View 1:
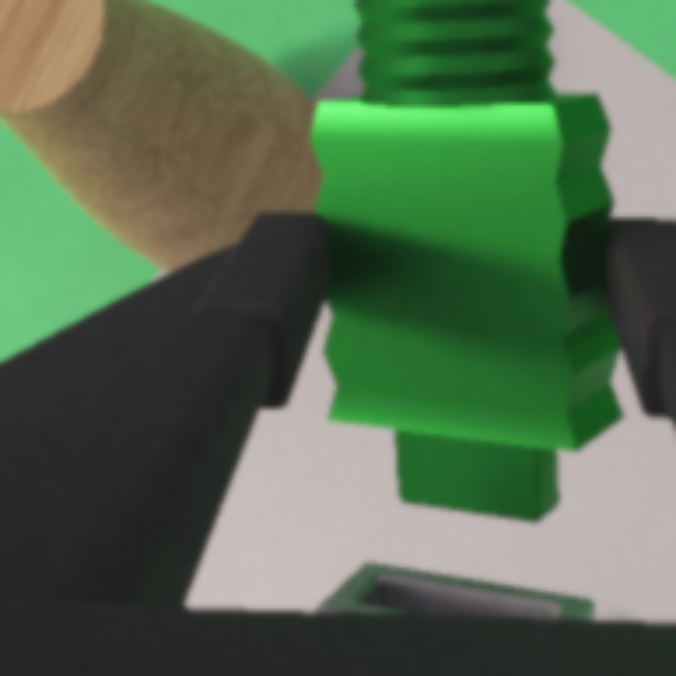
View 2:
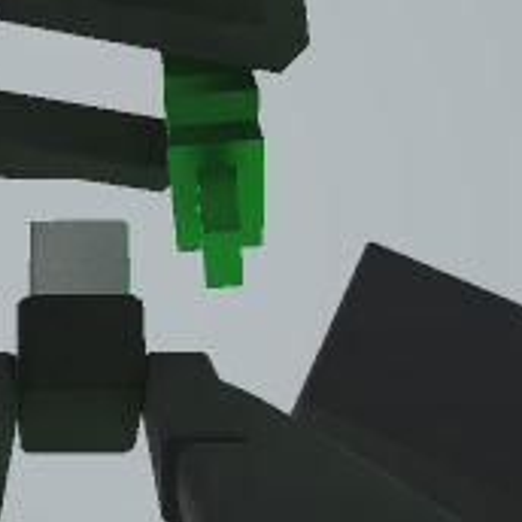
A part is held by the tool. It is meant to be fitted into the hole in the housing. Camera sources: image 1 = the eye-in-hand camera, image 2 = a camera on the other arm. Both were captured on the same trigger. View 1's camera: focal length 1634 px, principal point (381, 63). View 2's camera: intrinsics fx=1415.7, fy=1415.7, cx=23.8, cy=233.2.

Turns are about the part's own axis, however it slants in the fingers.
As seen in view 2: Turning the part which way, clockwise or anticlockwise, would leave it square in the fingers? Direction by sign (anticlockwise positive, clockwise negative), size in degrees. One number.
-28
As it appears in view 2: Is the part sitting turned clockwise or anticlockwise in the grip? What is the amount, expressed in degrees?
28° anticlockwise
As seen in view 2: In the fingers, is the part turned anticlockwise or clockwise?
Anticlockwise
